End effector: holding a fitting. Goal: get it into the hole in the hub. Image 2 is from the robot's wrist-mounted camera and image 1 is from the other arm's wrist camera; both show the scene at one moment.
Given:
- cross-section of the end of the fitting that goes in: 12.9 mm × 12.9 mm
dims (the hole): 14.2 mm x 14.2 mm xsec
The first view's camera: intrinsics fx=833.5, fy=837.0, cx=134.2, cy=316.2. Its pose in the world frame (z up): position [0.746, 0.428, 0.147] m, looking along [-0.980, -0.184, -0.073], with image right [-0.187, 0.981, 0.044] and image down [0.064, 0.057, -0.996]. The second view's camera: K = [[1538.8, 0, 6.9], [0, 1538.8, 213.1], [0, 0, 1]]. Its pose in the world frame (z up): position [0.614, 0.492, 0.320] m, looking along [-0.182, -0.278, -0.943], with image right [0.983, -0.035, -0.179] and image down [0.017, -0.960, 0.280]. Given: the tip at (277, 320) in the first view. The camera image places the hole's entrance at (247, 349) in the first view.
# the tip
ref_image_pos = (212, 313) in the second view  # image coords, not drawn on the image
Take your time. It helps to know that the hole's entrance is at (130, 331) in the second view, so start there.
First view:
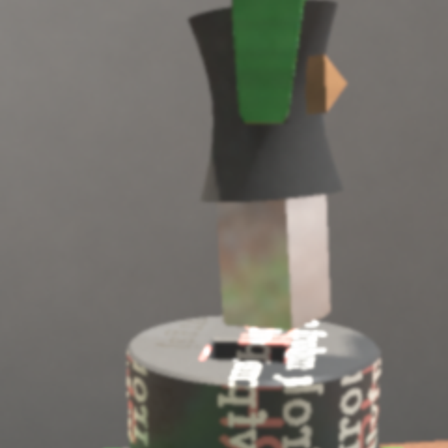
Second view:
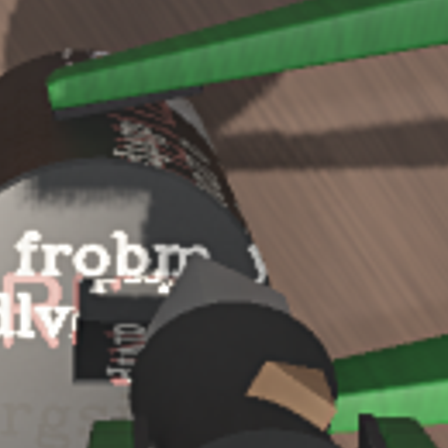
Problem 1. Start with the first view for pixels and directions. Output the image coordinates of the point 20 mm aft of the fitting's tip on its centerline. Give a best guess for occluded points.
(271, 200)
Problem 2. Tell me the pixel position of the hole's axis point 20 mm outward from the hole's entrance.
(248, 240)
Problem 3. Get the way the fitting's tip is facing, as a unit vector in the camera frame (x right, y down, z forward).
[0.08, 0.97, 0.21]
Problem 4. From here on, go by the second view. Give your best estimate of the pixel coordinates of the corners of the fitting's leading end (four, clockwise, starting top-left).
(193, 252), (280, 293), (231, 371), (146, 332)
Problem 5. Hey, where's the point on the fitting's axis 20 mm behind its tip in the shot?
(231, 389)
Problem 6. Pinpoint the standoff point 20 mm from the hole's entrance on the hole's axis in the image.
(142, 396)
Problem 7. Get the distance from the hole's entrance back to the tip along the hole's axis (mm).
8.0 mm
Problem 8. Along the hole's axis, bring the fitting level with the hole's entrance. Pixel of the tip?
(205, 290)
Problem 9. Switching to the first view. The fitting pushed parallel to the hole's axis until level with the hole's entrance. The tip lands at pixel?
(276, 366)
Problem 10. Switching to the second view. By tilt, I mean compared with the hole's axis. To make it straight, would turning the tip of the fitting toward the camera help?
No
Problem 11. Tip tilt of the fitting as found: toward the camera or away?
As found, the tip is tilted 3.5° toward the camera.
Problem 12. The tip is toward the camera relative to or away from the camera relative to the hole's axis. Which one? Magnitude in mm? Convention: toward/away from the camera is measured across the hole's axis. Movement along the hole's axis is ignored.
toward, 3.3 mm
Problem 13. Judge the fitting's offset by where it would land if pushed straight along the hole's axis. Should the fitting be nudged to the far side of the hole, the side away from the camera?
Yes
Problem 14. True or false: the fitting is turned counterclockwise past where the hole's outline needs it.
False
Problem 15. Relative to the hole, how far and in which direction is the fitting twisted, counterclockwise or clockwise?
It's twisted 25.9° clockwise.
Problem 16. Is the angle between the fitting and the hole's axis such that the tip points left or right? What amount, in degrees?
right, 1.4 degrees
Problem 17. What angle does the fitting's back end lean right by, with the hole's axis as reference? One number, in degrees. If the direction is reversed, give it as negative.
-1.4
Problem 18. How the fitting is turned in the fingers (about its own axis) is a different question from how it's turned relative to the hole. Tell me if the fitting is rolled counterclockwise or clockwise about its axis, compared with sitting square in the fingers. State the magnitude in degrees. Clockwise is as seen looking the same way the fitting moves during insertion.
clockwise, 28.8 degrees
